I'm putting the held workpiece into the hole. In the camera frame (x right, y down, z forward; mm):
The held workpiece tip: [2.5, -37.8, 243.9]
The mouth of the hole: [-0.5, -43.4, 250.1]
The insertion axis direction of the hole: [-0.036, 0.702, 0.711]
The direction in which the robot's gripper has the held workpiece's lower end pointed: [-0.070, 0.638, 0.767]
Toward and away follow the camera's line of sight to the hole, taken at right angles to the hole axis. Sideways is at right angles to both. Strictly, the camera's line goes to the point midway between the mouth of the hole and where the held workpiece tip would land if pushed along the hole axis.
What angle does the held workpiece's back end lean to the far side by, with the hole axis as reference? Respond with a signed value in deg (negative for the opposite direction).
-5
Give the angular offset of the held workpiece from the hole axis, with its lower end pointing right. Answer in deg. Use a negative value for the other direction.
-2
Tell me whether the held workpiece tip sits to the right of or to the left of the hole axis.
right
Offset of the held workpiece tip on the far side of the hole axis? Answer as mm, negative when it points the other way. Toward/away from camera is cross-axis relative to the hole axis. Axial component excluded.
-8.2
